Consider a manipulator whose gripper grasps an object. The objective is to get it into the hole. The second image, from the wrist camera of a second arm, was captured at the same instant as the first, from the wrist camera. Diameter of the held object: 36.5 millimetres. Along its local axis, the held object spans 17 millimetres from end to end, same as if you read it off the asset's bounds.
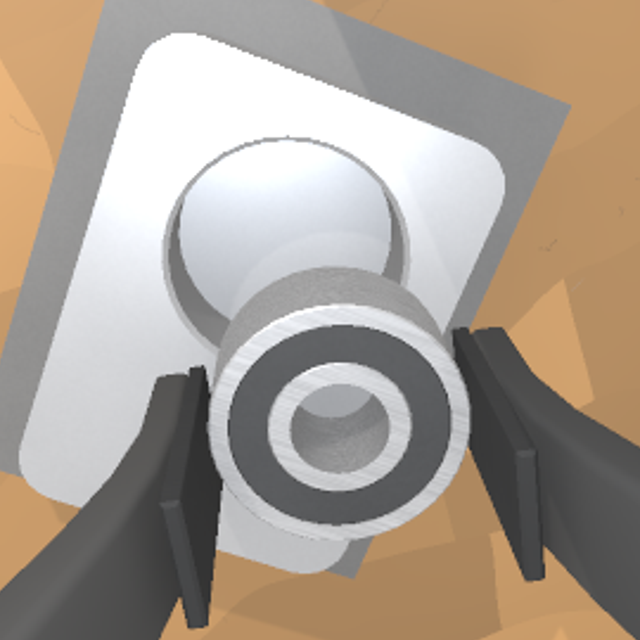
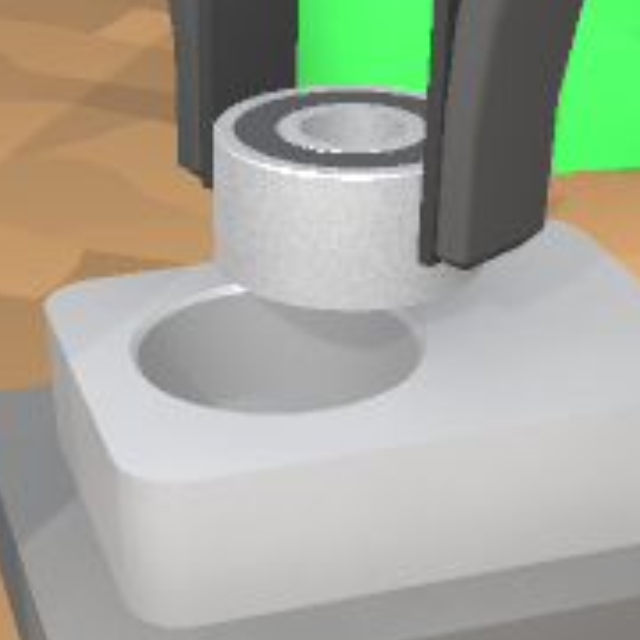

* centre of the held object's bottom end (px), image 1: (332, 378)
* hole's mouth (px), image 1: (286, 261)
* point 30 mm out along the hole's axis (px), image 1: (289, 325)
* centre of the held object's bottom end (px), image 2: (348, 254)
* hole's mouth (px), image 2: (277, 342)
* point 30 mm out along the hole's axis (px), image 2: (274, 111)
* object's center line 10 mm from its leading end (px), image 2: (351, 182)
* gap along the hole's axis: 5.0 mm
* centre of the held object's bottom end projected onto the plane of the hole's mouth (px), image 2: (348, 288)
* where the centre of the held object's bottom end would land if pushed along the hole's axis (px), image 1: (330, 366)

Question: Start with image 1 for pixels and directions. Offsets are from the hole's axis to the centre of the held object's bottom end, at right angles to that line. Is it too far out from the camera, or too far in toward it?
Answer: Too far out from the camera, 18.2 mm.

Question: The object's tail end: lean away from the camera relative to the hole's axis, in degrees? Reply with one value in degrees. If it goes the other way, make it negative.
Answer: 1.5

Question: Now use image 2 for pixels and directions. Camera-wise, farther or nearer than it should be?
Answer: Farther
